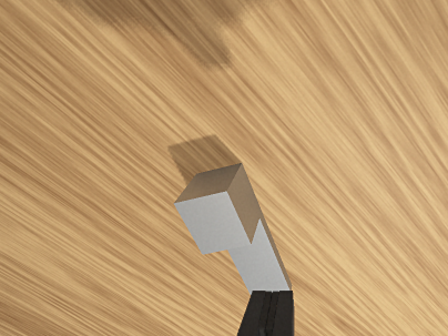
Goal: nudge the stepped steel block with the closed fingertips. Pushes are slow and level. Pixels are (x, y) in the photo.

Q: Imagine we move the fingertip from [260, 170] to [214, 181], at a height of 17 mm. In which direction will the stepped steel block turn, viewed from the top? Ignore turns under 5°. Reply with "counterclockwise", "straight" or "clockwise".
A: counterclockwise
